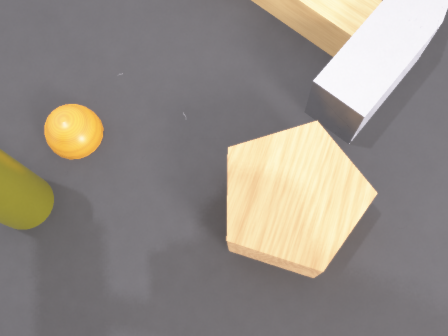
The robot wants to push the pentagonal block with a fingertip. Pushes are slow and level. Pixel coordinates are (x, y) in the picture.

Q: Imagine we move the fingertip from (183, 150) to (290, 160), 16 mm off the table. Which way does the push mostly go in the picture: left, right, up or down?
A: right

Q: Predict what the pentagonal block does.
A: It slides, and turns clockwise by about 25° (seen from above).
